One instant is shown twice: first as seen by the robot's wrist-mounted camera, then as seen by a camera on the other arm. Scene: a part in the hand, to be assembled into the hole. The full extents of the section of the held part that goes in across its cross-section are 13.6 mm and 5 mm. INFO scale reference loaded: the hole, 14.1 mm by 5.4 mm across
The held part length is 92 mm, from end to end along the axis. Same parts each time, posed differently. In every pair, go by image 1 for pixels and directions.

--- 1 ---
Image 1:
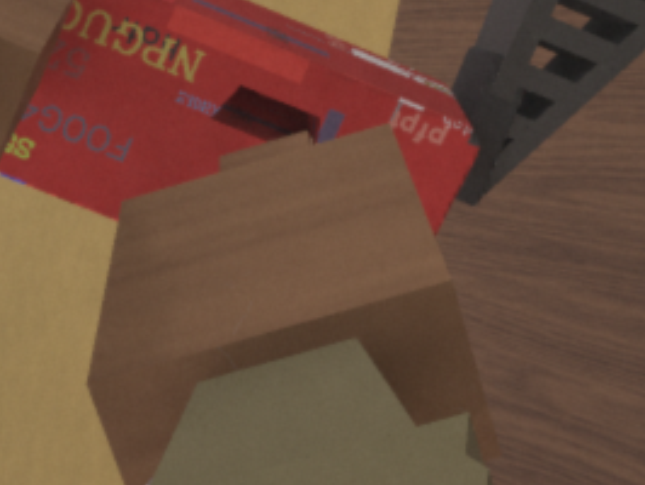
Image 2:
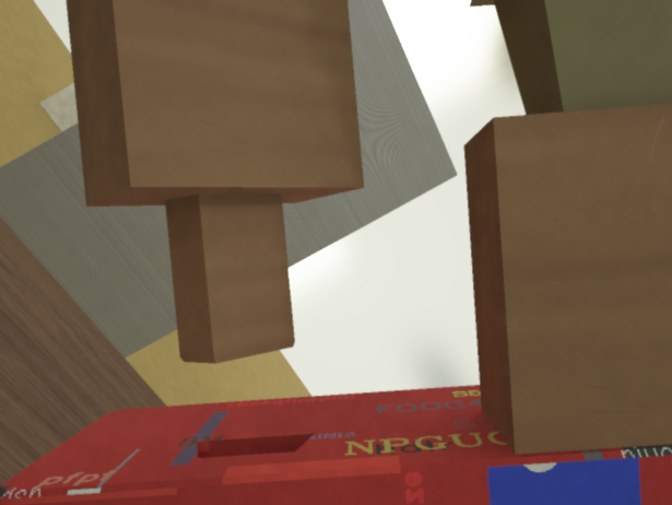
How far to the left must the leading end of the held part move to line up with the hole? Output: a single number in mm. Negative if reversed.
-0.7
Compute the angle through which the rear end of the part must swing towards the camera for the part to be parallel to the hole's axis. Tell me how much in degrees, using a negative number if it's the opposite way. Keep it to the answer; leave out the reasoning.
1
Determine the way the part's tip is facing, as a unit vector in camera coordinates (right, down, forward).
[-0.02, -0.24, 0.97]

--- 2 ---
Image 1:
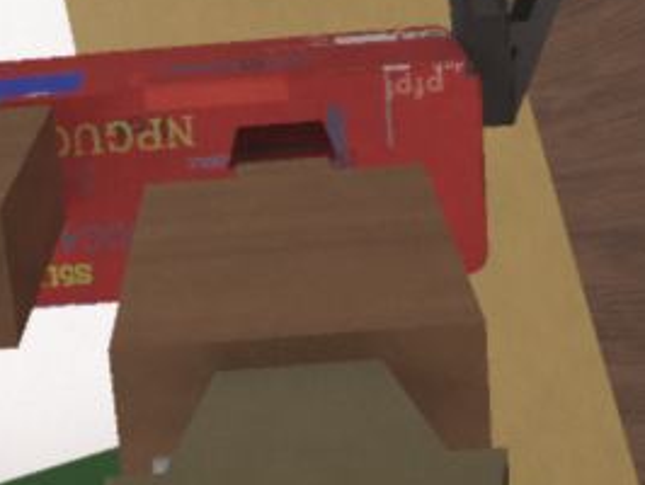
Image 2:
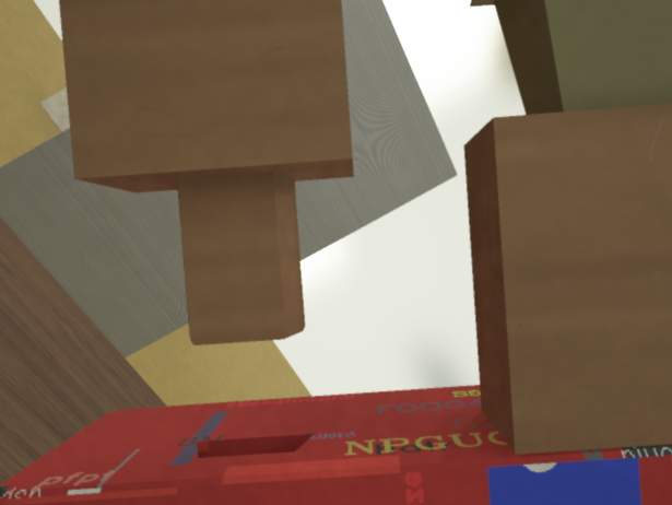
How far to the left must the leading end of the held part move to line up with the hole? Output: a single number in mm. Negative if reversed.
0.0
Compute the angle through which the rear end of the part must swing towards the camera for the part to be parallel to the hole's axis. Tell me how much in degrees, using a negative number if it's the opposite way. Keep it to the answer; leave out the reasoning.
0
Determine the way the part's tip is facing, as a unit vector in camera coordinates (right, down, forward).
[0.00, -0.22, 0.98]

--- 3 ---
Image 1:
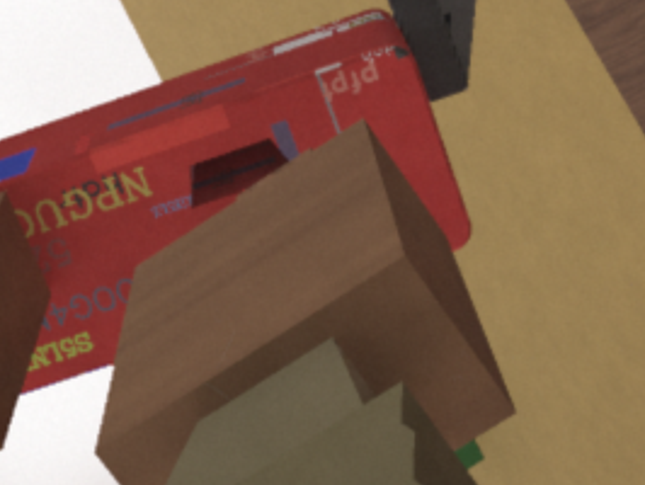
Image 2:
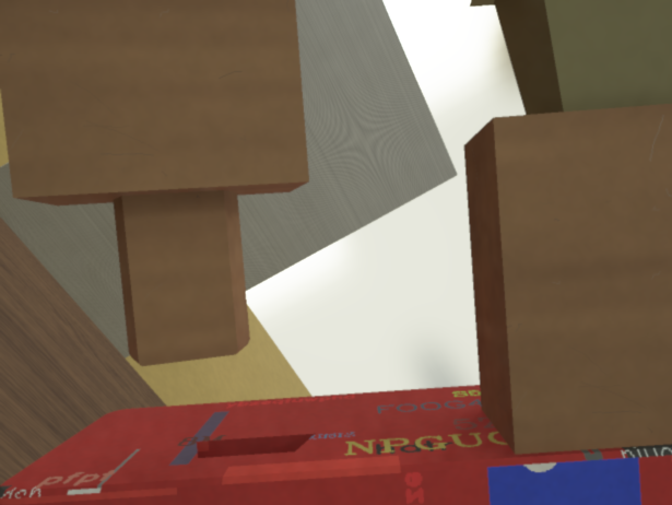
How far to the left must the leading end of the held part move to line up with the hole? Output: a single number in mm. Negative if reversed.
5.6
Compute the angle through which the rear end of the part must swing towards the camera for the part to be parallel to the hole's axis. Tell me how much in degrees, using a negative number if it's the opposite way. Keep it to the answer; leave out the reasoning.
-2
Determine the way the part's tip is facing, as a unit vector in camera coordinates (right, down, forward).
[0.00, -0.20, 0.98]

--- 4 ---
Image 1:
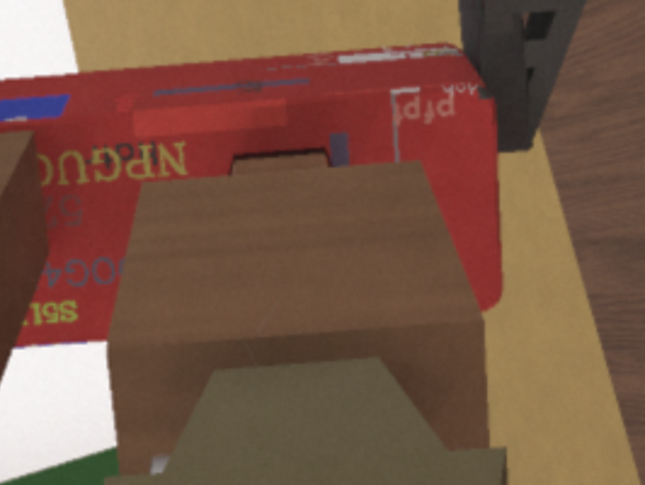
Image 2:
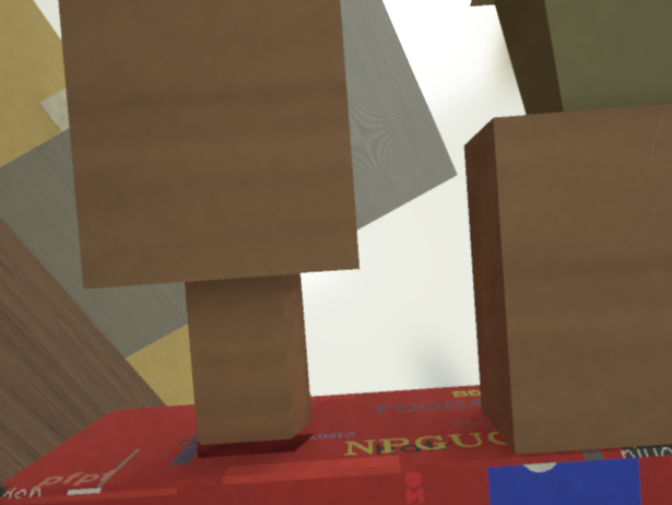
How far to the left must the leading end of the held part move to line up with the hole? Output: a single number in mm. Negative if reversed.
0.0
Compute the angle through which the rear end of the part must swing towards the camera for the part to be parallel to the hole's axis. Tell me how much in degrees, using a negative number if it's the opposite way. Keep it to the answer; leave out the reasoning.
0
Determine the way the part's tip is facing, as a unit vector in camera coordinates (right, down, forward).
[0.00, -0.22, 0.98]

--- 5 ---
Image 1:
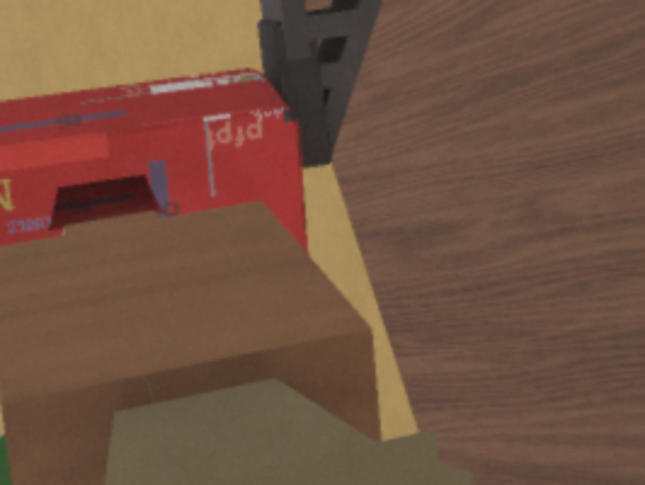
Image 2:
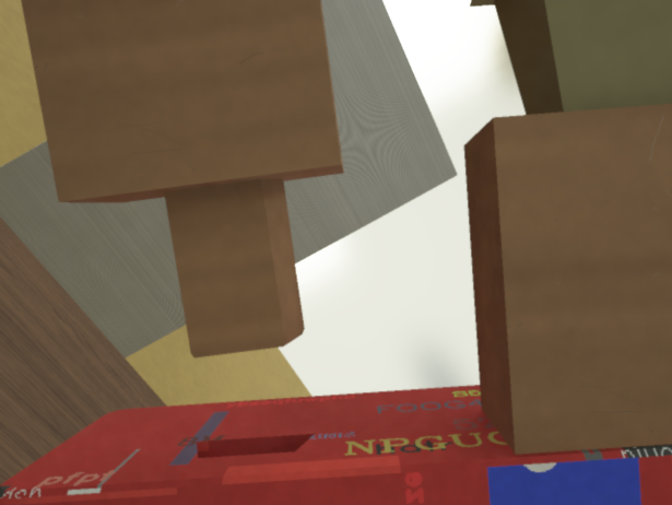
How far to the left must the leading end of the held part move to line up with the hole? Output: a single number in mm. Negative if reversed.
0.0
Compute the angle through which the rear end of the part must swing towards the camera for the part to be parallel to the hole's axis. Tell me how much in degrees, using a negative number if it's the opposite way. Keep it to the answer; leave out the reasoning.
-4
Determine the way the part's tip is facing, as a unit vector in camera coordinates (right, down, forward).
[-0.24, -0.13, 0.96]

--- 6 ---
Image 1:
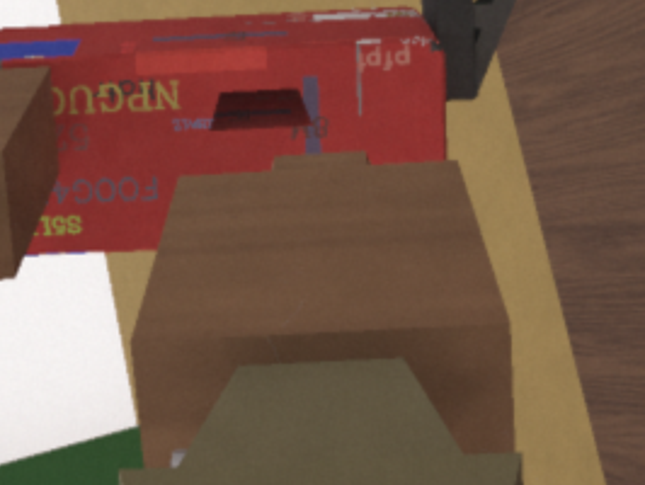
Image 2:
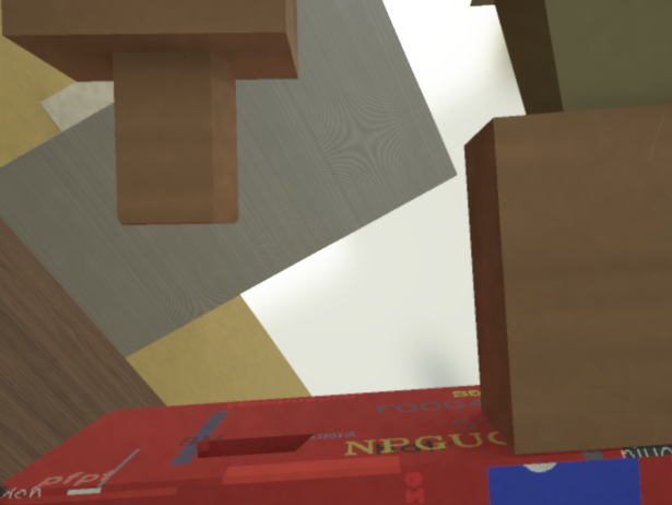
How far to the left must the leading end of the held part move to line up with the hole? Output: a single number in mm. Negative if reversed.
6.7
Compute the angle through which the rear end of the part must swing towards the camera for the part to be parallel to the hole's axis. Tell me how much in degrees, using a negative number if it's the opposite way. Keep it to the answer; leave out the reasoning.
0
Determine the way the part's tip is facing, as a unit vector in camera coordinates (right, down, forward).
[0.05, -0.23, 0.97]
